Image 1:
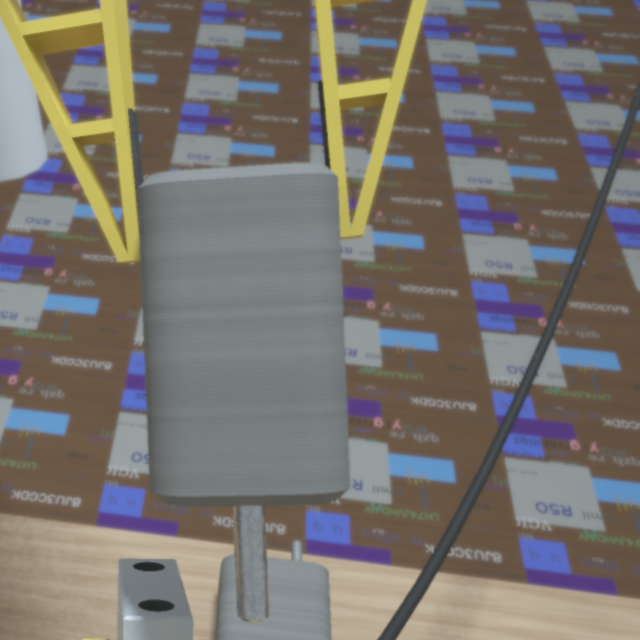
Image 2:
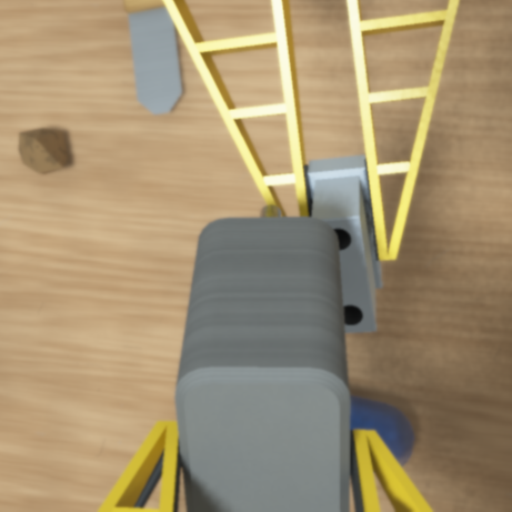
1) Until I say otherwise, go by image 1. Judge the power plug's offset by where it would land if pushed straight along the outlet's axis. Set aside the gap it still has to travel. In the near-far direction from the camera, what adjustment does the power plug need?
Move it farther from the camera.
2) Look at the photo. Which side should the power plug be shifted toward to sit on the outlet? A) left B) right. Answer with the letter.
A
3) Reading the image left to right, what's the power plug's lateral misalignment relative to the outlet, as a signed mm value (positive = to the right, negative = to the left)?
+14.9 mm
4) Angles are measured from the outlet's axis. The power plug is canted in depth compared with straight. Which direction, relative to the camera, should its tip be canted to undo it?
Away from the camera
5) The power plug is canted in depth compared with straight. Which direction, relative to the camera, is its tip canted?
Toward the camera
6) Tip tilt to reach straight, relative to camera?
3° away from the camera.
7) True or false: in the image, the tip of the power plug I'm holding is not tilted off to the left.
True
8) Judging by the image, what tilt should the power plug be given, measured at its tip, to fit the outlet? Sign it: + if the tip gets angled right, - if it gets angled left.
-4°
